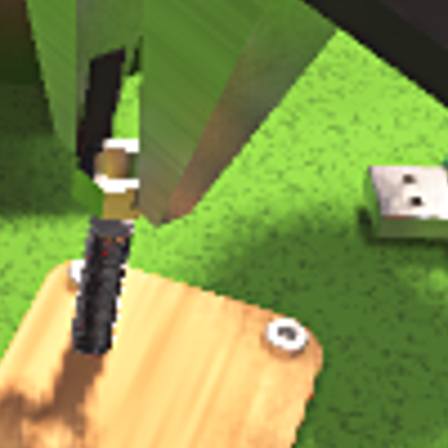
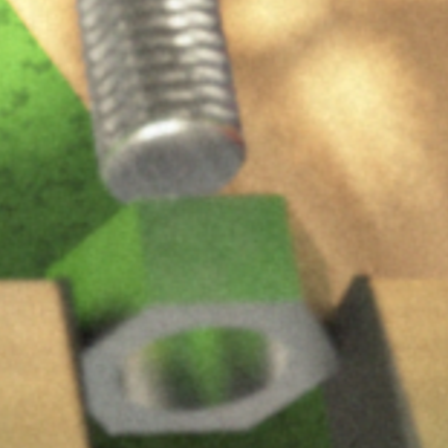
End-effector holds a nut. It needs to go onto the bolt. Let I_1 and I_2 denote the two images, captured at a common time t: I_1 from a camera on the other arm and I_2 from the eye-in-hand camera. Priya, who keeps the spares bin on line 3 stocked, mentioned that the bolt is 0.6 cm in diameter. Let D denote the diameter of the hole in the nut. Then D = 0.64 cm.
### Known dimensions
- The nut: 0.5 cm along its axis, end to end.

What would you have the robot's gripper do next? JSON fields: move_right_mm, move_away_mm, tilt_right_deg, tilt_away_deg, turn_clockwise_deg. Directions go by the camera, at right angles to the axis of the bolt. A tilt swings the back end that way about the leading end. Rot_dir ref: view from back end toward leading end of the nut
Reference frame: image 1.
{"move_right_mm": 0.2, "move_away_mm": 0.0, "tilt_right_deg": 1, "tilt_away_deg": 0, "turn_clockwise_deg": 0}
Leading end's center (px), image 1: (115, 196)
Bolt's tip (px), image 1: (111, 222)
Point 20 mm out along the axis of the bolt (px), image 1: (134, 96)
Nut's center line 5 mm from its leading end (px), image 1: (119, 164)
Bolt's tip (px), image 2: (174, 169)
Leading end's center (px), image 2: (185, 261)
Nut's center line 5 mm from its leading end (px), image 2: (200, 368)
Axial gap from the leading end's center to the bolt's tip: 4 mm
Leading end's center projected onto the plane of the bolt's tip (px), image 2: (170, 171)
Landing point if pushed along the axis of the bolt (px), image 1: (110, 222)
